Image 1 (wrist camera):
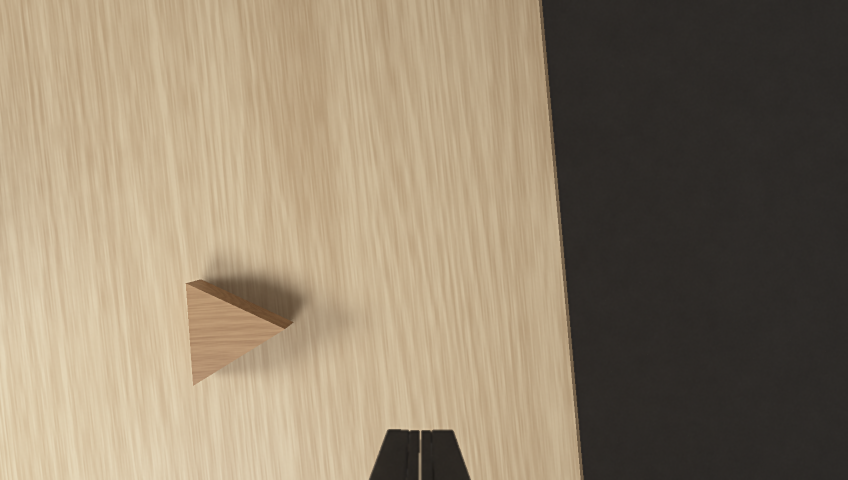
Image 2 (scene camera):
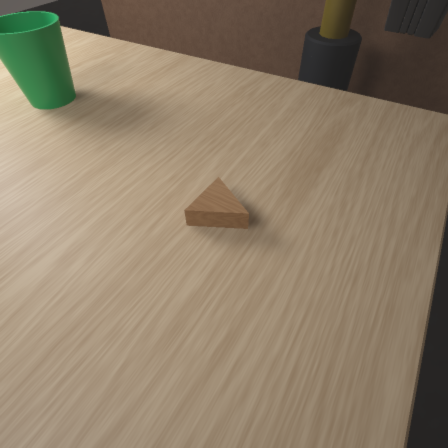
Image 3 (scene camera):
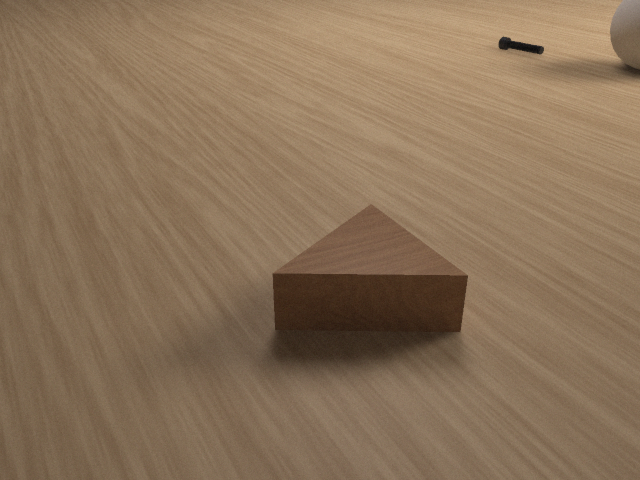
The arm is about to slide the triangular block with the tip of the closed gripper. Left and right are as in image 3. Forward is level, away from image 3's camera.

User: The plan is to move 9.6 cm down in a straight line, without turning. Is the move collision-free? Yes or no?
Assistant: Yes
